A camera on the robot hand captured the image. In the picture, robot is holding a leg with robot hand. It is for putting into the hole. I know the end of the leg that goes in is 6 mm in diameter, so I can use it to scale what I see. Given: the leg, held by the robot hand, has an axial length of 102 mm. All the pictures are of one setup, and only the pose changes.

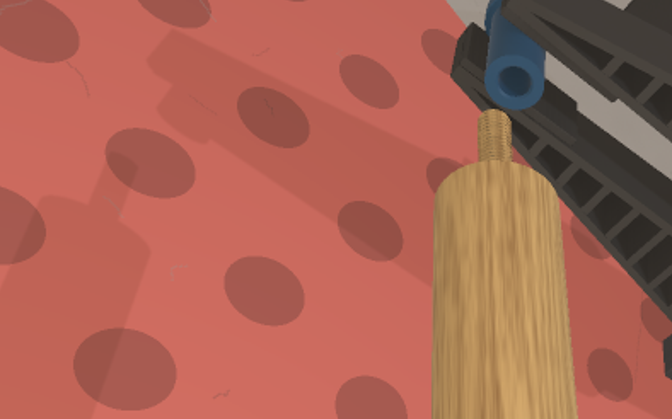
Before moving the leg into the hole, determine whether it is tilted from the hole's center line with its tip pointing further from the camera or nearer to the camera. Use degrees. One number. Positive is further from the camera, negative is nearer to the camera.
-6.1
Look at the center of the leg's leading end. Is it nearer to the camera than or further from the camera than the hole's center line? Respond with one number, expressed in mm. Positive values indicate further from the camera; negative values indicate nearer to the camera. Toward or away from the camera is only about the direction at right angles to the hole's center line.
-4

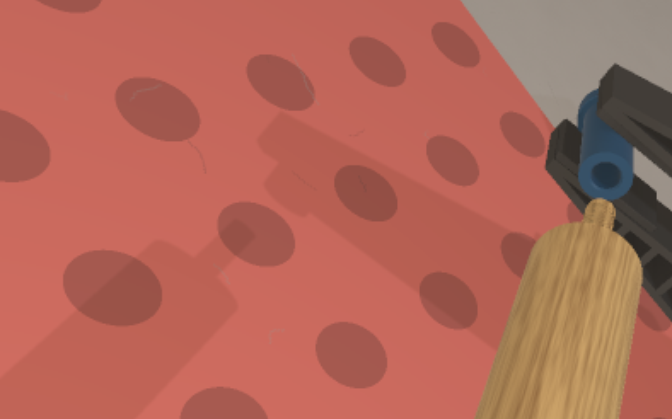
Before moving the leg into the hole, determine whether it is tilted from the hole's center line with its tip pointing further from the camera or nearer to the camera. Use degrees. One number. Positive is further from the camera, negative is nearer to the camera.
3.5
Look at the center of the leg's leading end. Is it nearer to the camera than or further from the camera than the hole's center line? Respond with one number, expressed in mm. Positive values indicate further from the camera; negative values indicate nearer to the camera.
-3

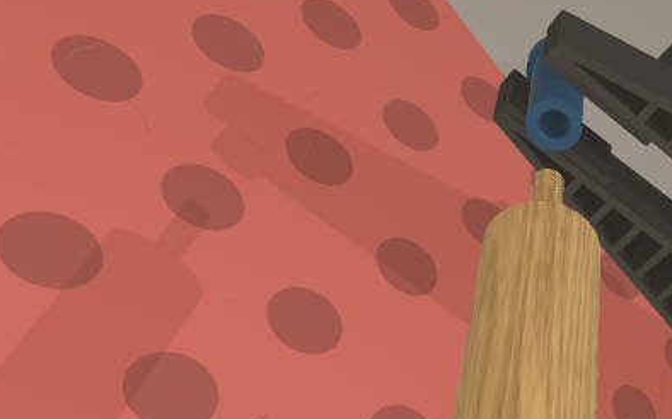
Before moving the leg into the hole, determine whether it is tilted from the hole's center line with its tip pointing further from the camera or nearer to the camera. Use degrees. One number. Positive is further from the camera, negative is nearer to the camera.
0.0
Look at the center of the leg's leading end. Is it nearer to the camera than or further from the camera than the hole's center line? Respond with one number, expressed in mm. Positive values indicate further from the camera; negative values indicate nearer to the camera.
0

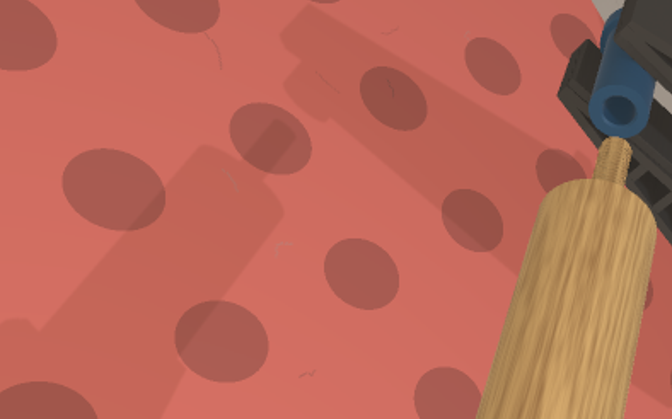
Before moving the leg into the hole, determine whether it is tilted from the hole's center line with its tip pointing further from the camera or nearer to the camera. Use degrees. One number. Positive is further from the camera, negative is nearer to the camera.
0.0
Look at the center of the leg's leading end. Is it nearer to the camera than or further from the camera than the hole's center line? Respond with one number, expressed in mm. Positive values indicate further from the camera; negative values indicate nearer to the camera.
-1

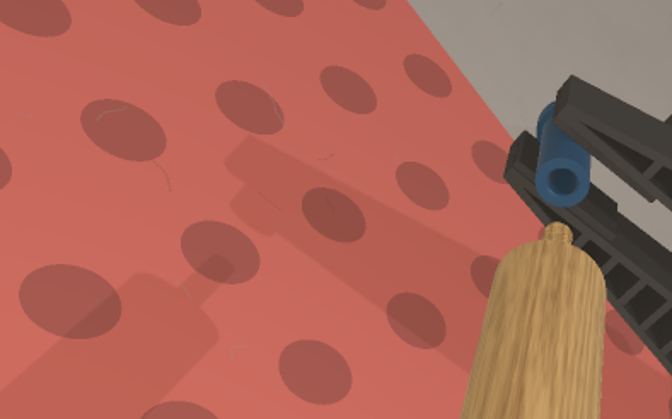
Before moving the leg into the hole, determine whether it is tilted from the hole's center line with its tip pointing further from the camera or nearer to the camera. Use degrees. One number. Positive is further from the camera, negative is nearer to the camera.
4.7
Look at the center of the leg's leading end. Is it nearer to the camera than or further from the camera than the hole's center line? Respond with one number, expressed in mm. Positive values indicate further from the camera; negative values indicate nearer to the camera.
1

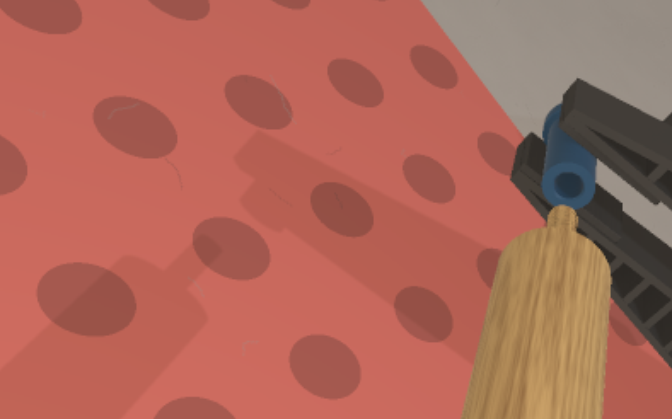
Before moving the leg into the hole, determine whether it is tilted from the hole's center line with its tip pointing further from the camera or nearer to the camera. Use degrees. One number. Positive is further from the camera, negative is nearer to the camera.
3.3
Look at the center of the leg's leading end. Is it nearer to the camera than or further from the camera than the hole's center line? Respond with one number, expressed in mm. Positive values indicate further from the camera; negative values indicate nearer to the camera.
-5

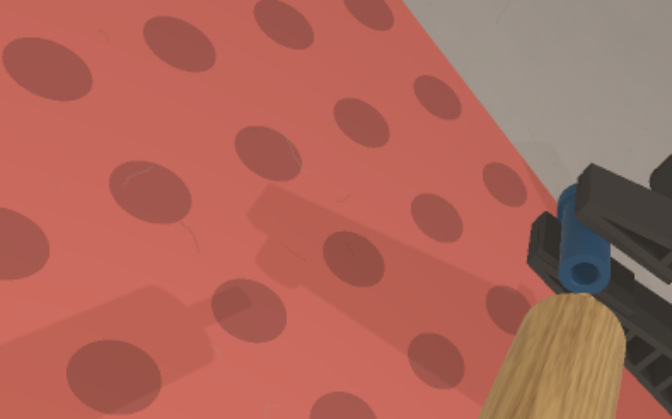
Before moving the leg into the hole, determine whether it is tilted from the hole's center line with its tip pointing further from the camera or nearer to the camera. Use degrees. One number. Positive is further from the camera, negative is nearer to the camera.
20.9
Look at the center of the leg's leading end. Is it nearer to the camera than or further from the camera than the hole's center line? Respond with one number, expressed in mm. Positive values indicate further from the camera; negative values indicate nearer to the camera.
-4
